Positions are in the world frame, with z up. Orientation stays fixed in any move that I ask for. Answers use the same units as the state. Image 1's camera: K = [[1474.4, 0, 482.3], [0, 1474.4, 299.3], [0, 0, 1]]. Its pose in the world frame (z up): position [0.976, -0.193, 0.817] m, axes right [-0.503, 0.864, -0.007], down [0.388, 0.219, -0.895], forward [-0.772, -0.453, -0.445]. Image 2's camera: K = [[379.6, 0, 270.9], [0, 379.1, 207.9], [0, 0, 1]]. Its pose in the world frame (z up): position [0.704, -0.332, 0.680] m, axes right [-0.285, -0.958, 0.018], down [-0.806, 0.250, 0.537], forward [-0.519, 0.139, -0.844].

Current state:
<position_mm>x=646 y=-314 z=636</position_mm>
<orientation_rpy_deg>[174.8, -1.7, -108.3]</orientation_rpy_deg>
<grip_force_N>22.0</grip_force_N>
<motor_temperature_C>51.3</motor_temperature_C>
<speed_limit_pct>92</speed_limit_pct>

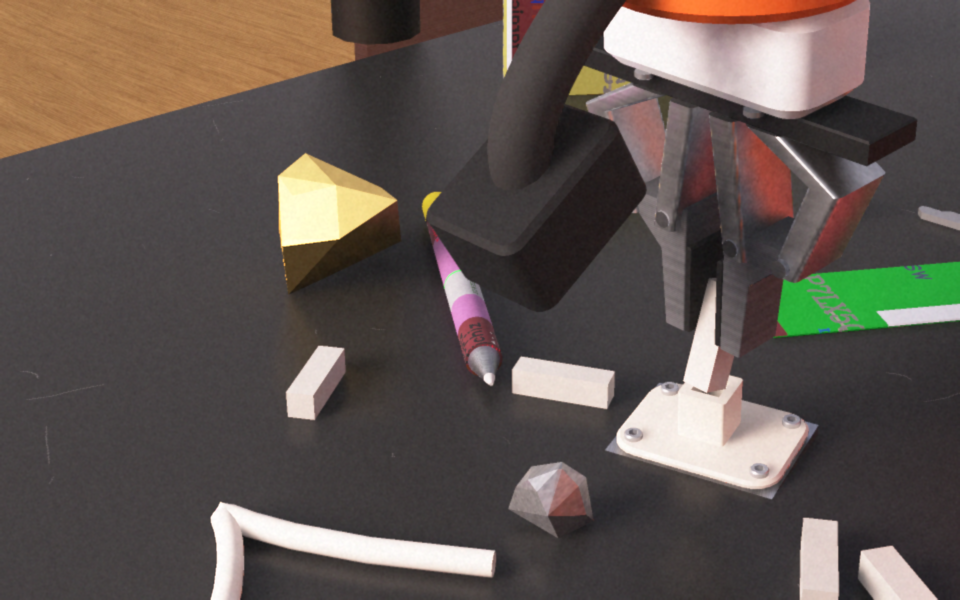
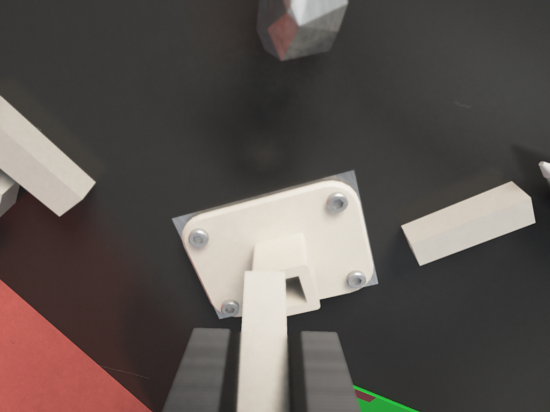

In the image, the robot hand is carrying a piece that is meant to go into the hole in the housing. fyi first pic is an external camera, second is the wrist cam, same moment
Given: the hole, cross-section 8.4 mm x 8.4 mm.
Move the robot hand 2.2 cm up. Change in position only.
x=0 y=0 z=22
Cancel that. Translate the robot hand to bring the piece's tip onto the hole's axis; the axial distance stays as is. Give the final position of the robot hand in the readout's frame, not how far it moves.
x=636 y=-316 z=637
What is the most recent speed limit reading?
92%
